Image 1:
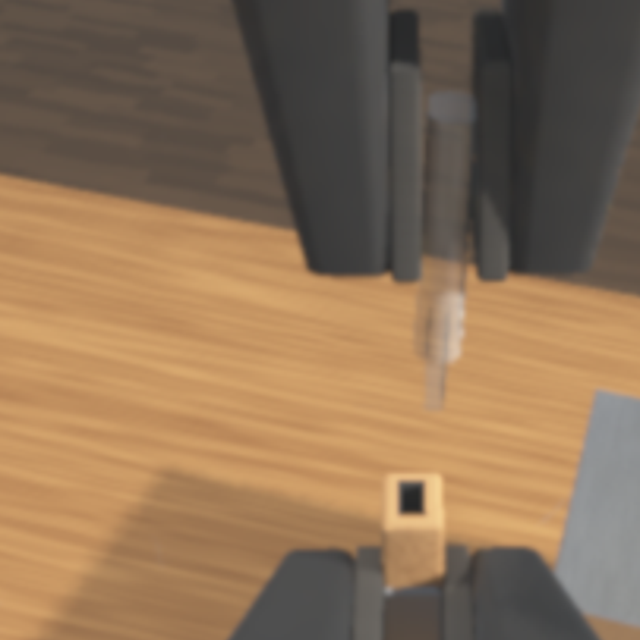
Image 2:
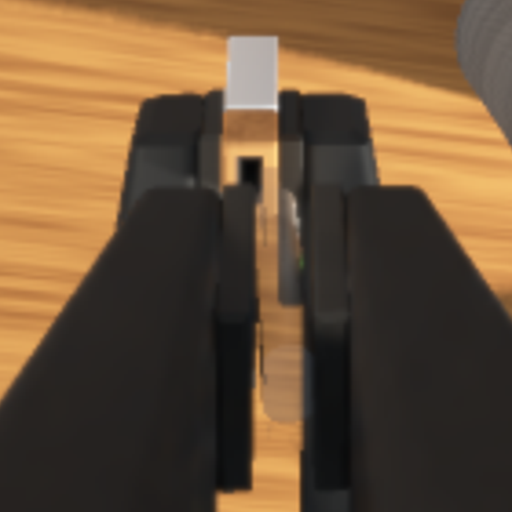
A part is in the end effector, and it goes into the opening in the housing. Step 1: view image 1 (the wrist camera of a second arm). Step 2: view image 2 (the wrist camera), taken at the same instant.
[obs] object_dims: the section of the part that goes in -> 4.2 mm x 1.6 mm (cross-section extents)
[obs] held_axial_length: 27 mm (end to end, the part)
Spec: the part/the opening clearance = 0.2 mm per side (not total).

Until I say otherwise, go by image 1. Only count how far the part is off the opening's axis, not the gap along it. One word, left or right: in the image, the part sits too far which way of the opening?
right
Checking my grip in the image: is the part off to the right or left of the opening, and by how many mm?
Right, 1.8 mm
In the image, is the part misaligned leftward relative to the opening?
No
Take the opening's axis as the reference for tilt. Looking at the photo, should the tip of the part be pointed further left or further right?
It should be pointed further right.
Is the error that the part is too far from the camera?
Yes
